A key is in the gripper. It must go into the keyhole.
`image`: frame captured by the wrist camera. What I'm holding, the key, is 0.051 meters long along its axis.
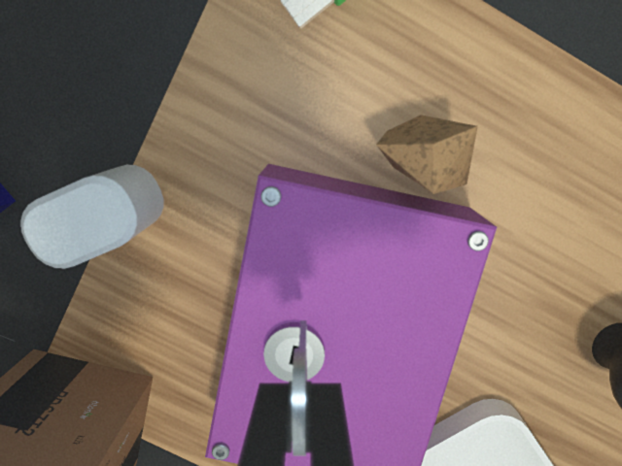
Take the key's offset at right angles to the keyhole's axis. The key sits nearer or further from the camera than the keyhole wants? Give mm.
Nearer, 16 mm.

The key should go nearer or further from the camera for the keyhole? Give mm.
Further, 16 mm.

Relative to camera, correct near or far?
Far

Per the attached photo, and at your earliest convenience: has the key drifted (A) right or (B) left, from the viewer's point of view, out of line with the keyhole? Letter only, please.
A

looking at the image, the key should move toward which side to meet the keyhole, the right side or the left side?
the left side

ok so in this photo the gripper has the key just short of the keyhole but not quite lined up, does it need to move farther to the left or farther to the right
farther to the left

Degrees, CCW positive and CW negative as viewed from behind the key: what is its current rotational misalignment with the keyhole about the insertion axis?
12°

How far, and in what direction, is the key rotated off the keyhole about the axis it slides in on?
12 degrees counterclockwise
